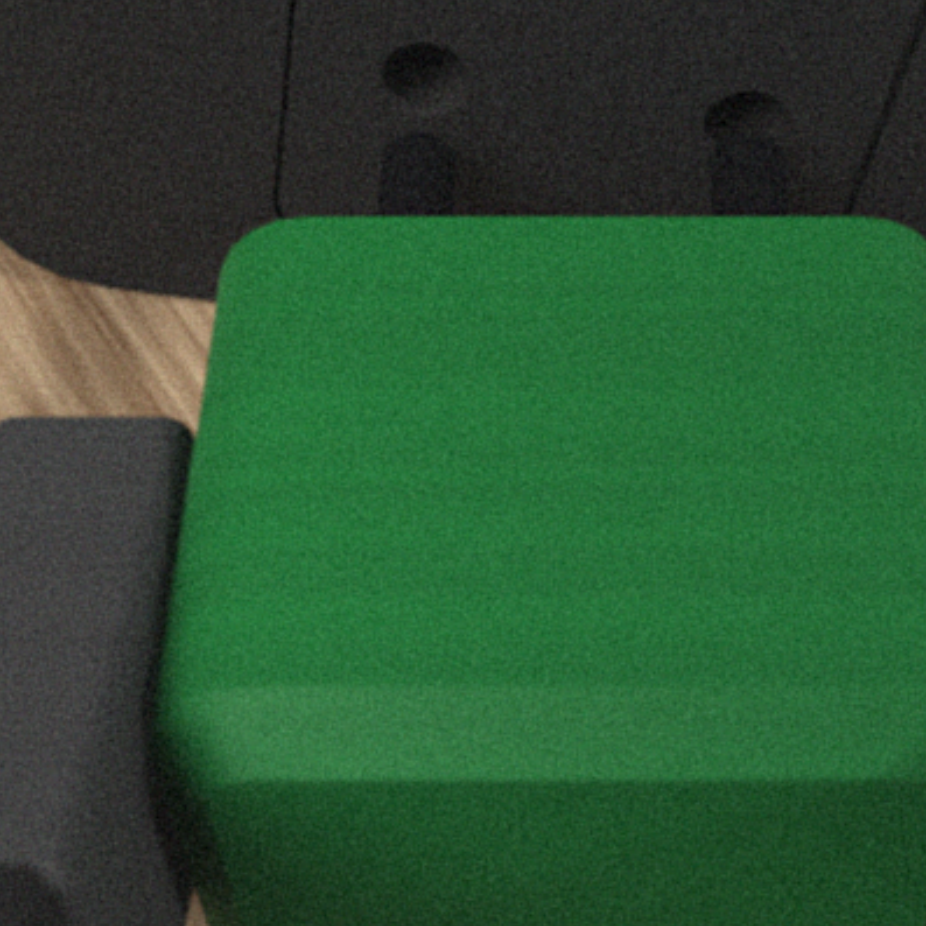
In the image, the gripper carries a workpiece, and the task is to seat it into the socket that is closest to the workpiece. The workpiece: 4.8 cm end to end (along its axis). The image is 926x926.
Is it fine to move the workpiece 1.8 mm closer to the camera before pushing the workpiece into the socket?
No. Twist the workpiece 10.5° clockwise, as seen from its back end. Then make that move, and guide it straight in.

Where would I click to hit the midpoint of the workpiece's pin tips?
(582, 155)

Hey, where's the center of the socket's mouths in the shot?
(587, 104)

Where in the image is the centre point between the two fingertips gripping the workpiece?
(583, 567)

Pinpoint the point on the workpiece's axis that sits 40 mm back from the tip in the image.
(583, 742)

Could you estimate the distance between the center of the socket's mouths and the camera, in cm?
11.9 cm

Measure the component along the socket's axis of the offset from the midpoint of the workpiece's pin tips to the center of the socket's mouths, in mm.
2.4 mm

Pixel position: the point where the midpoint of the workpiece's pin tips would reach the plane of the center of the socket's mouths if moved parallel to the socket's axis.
(582, 127)

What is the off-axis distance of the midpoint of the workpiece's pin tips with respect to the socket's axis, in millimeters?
1.8 mm
